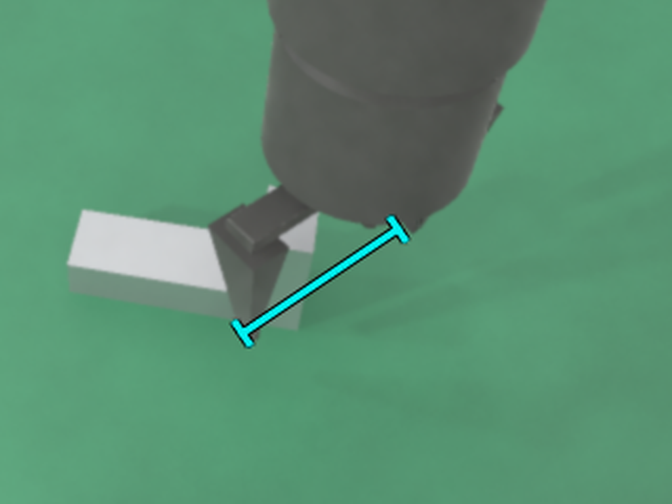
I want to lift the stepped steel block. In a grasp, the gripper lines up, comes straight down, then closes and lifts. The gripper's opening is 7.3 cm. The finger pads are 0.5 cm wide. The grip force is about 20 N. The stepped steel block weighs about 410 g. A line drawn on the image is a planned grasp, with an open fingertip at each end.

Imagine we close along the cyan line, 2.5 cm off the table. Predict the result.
A finger catches its edge, and pushes it aside.
